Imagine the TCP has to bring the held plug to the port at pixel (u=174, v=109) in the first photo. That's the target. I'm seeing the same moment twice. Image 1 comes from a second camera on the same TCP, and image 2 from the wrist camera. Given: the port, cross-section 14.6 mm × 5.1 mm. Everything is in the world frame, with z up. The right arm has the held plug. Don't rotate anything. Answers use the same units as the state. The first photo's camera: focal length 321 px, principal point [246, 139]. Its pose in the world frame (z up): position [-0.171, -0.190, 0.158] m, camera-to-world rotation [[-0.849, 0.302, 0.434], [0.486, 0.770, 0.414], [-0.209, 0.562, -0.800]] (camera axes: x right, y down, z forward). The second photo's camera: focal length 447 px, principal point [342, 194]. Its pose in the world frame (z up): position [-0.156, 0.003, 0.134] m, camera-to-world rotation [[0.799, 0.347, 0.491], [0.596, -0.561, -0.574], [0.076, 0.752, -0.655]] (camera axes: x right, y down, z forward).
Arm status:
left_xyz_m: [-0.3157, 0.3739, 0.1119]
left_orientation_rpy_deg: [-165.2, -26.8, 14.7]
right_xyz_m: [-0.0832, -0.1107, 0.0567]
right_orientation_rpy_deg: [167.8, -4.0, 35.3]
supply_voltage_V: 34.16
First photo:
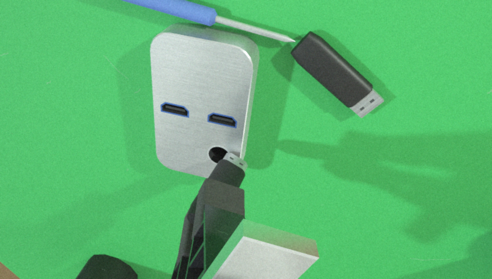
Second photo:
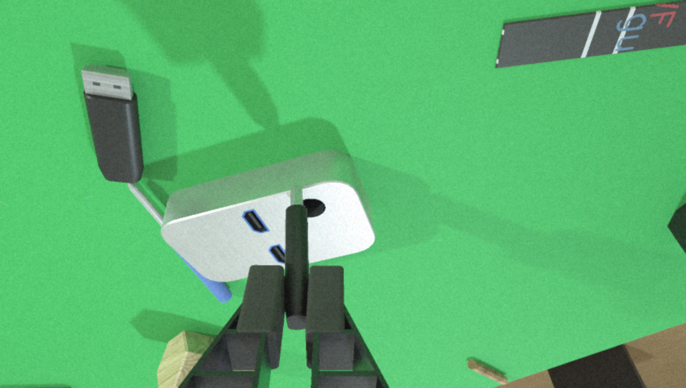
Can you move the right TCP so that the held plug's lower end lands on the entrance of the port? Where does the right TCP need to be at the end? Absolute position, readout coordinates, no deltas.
[-0.0666, -0.1517, 0.0548]
